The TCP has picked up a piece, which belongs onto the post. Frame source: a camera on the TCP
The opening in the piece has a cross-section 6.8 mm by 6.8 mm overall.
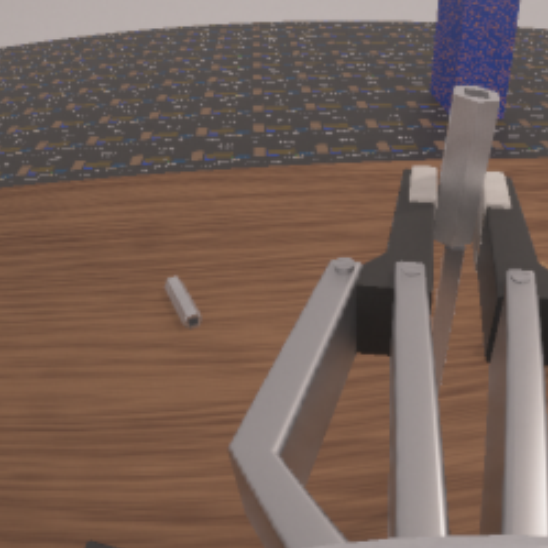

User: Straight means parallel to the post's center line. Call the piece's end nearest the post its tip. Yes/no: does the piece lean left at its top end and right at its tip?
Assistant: no
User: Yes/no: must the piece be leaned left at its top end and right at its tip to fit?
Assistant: yes
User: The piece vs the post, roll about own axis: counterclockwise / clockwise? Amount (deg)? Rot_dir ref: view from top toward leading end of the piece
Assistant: 0°
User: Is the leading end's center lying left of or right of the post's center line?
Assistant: Left
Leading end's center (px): [450, 235]
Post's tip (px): [454, 243]
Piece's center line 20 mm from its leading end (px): [461, 178]
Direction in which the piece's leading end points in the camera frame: [-0.09, 0.83, 0.56]
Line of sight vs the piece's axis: 58°
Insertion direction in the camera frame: [-0.05, 0.83, 0.56]
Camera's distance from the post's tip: 18.0 cm
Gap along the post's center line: 3 mm
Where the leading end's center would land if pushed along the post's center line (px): [449, 243]
